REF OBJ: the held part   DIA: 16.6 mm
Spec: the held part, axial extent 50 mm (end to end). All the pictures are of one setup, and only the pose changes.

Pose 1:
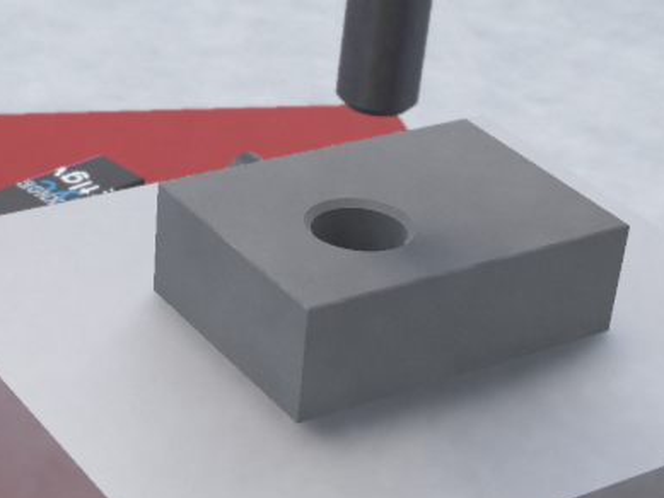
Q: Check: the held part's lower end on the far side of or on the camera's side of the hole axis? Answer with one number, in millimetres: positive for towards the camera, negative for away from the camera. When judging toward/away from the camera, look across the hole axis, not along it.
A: -2.2
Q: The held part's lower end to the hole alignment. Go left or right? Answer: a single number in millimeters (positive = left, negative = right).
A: 0.4

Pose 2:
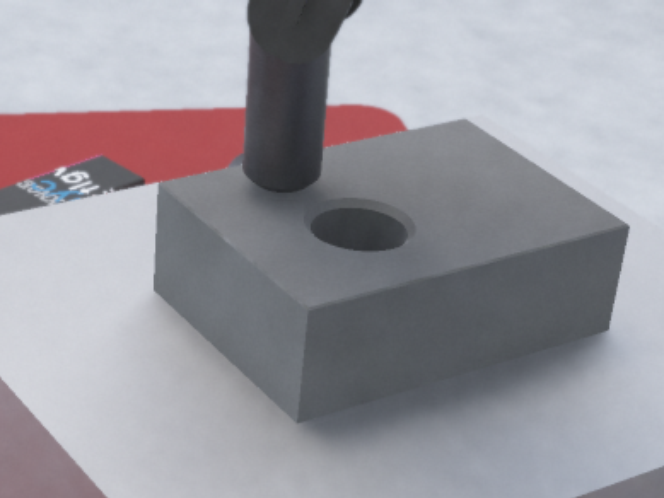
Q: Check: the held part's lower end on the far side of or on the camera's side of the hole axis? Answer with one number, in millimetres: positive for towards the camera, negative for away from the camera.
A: -11.6
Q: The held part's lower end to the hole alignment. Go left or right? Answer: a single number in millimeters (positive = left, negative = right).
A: -17.2
